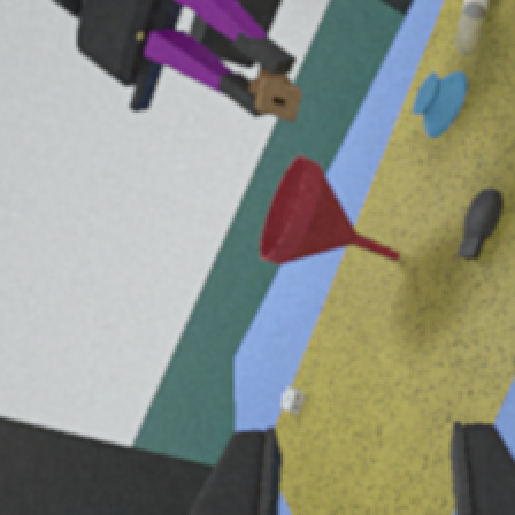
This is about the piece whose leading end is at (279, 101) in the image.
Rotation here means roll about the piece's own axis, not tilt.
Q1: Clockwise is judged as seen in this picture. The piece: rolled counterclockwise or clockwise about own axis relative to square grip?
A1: Counterclockwise
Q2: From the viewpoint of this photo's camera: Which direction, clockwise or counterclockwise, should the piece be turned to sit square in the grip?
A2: Clockwise
